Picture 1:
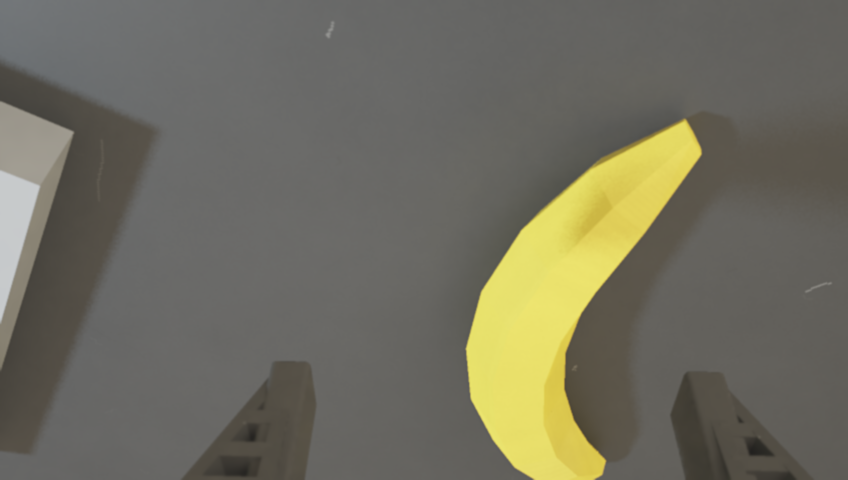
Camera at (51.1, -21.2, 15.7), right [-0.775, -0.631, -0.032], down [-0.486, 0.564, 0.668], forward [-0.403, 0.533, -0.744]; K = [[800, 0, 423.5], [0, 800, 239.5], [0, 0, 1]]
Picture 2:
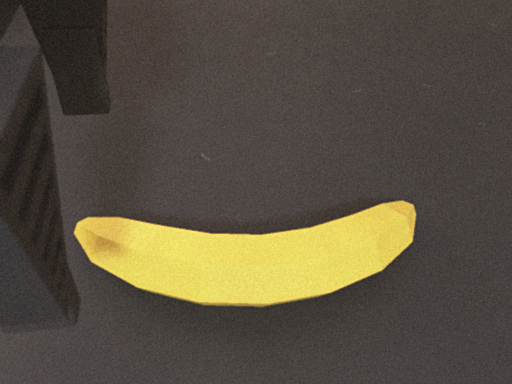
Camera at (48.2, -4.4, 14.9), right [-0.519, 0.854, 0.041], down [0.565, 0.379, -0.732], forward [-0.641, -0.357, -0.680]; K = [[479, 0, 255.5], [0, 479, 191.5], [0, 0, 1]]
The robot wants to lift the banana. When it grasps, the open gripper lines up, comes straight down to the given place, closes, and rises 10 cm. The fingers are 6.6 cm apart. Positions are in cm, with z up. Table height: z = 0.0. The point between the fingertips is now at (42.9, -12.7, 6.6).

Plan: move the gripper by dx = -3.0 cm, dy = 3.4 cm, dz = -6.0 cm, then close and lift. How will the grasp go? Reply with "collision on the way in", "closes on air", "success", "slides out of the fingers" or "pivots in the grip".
success

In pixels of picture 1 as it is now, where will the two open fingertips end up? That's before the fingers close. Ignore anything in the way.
(363, 312) and (603, 318)
